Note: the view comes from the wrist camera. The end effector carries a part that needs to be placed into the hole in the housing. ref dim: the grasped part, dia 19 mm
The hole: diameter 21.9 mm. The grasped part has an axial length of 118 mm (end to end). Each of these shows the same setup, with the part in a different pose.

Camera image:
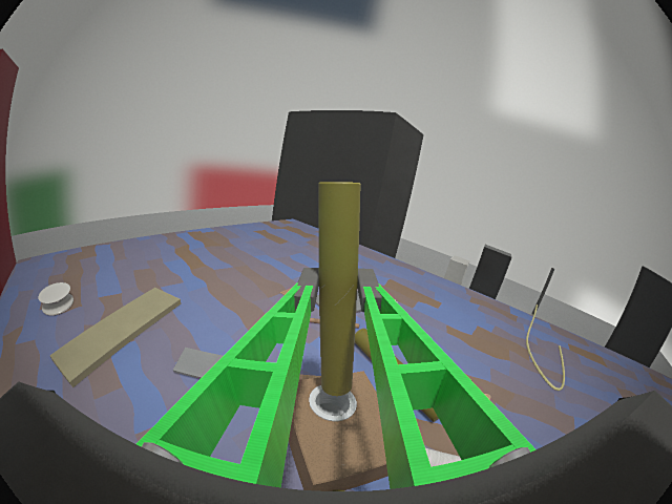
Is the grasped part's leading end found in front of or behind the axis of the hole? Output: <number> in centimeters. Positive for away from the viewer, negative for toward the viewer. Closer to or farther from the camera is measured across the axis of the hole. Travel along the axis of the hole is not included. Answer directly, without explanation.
0.58

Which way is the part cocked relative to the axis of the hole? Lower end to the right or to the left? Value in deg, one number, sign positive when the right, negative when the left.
10
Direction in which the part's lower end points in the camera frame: [-0.01, 0.97, 0.26]

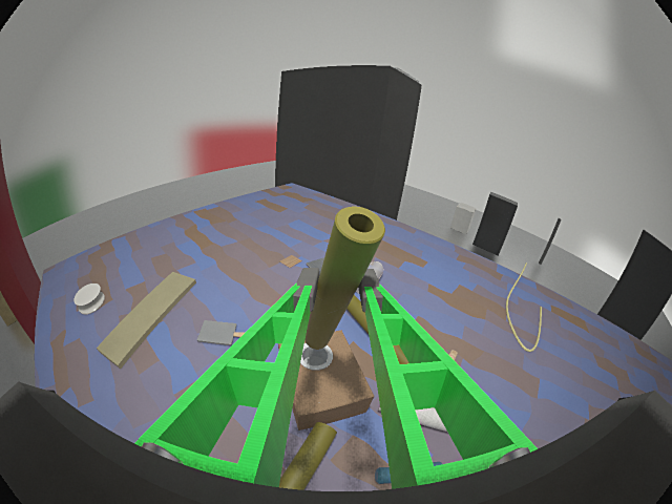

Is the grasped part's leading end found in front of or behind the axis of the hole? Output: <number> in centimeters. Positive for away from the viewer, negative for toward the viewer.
-0.61

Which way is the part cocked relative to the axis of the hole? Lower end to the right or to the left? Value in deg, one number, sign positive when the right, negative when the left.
-6
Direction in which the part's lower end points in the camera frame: [-0.21, 0.63, 0.75]

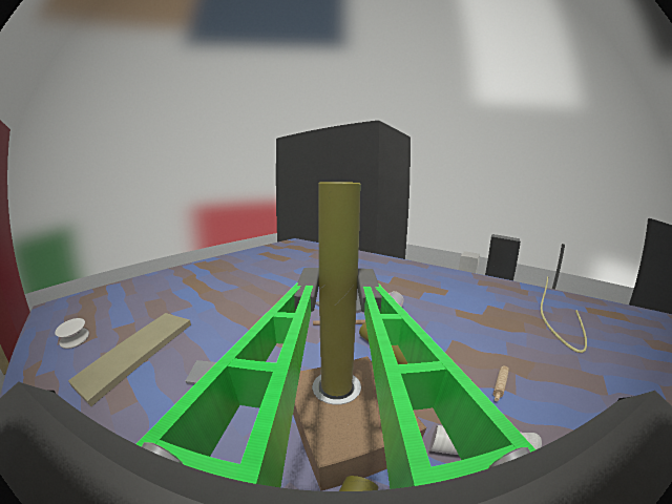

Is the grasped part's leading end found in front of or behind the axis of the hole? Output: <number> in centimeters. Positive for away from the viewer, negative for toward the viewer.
0.00

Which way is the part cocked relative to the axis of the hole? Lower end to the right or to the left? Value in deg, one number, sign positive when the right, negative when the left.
0

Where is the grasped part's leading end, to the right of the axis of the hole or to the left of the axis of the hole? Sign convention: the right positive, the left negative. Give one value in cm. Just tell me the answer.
0.00
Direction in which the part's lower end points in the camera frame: [-0.01, 0.97, 0.26]

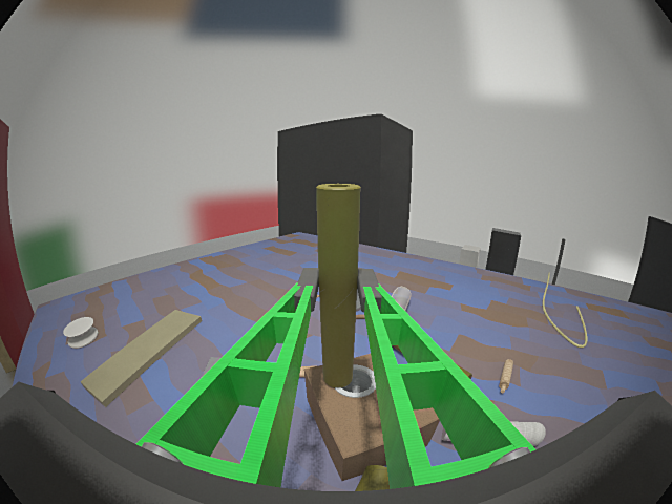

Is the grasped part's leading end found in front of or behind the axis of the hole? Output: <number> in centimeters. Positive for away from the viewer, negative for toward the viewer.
0.06

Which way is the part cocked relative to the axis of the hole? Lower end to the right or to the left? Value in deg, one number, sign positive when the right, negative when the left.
0

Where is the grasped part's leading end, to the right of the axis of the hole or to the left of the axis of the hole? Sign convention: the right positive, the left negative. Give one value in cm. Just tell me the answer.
-1.11
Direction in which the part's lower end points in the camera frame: [0.00, 0.93, 0.37]

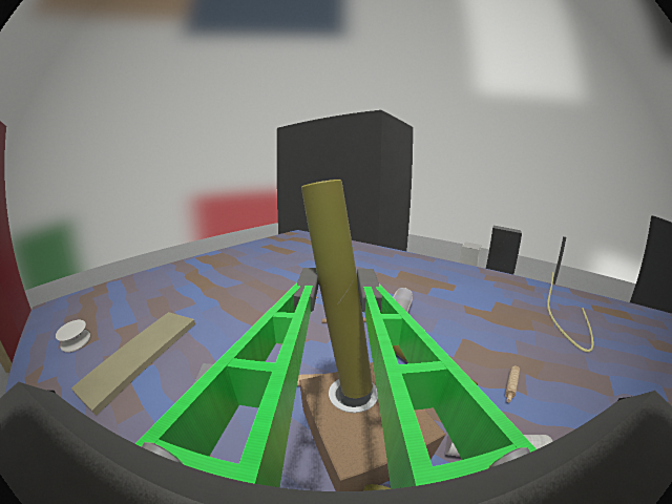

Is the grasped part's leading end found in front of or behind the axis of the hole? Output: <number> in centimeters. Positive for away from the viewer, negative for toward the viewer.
0.25

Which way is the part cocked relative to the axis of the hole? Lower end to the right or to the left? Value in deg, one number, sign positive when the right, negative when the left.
11

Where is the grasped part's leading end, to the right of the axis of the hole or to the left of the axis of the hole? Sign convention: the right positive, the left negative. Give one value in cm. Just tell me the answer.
0.18
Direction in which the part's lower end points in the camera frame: [0.16, 0.97, 0.20]

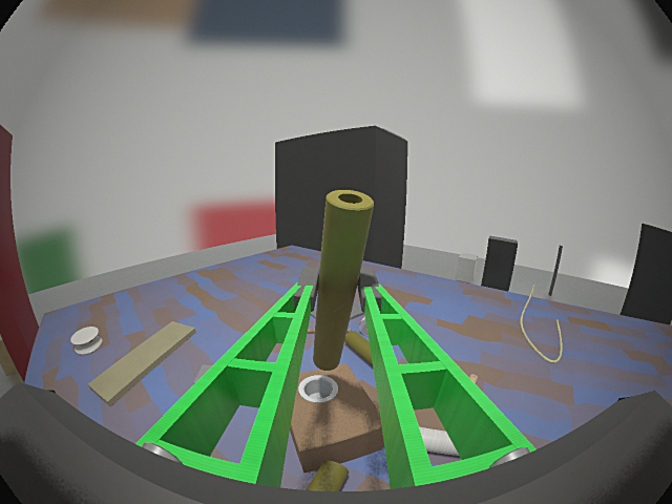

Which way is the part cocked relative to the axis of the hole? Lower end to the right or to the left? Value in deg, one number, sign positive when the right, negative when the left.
-4

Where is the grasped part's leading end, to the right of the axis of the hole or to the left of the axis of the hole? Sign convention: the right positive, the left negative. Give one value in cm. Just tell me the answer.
0.66
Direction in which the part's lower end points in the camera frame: [-0.11, 0.81, 0.57]

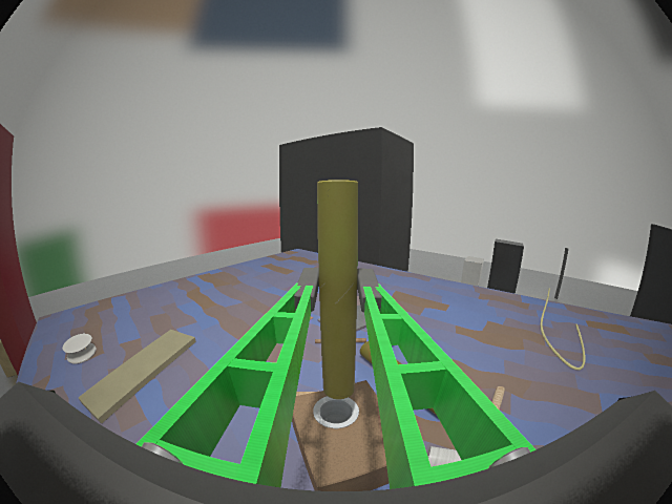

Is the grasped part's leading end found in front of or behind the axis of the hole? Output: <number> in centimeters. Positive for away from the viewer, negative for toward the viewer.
-0.08

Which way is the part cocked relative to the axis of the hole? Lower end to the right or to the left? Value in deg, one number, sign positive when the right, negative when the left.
1

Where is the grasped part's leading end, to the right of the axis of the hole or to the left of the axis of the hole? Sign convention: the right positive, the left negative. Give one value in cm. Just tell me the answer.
0.16
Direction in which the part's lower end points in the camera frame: [0.00, 0.98, 0.21]

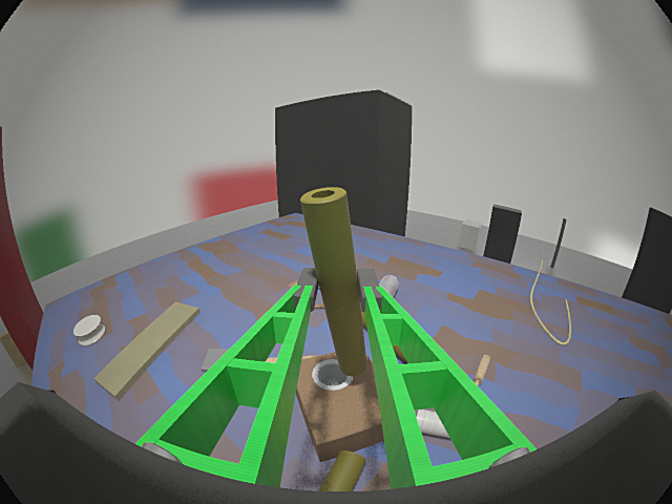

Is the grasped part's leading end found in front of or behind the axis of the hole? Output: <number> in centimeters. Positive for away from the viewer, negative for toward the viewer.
-0.38

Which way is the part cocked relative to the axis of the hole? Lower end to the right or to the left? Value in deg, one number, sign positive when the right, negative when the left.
8

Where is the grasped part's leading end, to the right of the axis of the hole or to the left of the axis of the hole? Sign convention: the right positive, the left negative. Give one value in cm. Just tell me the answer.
1.42
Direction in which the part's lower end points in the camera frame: [0.14, 0.85, 0.51]
